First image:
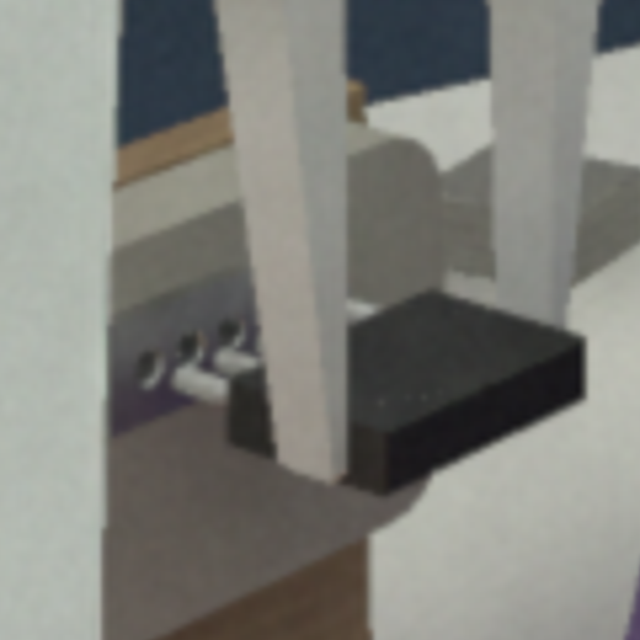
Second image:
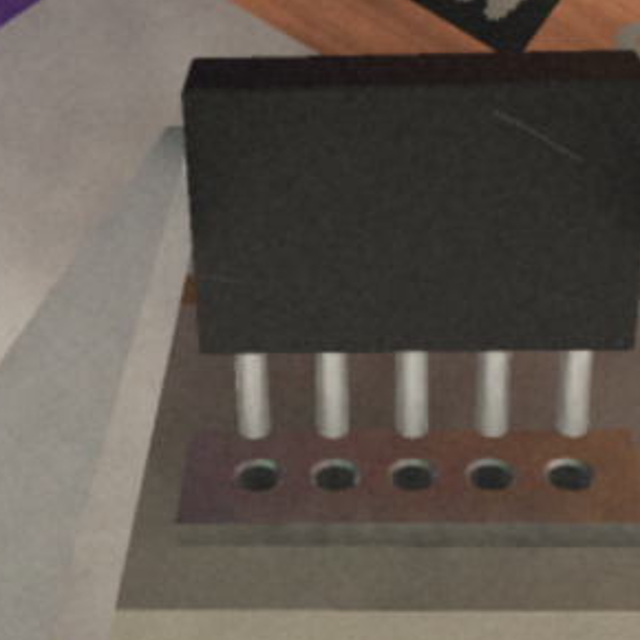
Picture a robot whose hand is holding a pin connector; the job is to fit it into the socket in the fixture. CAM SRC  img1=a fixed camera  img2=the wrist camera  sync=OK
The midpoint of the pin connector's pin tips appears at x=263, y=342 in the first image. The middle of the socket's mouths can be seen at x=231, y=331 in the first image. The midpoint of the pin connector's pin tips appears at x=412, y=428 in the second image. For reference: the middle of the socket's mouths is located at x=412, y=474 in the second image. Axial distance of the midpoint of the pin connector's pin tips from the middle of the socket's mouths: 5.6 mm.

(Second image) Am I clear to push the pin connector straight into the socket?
Yes. It's lined up and straight, so guide it straight in.
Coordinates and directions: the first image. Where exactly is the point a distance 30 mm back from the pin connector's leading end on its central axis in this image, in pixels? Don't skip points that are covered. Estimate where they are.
x=437, y=399
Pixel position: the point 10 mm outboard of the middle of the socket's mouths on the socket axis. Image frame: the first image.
x=287, y=349
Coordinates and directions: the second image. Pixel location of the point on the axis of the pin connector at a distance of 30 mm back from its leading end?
x=413, y=156
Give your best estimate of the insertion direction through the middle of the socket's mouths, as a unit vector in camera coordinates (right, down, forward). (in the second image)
[0.03, 0.91, 0.41]
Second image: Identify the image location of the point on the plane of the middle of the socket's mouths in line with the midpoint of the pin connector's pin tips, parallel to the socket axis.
x=411, y=473
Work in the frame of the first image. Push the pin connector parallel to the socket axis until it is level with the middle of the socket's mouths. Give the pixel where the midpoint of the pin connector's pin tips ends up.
x=232, y=332
